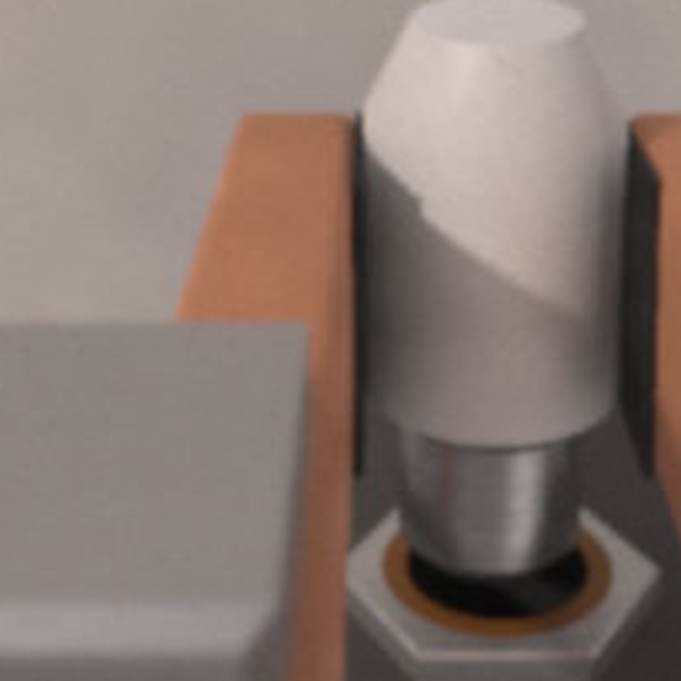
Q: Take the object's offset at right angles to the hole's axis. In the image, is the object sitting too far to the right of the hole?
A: No
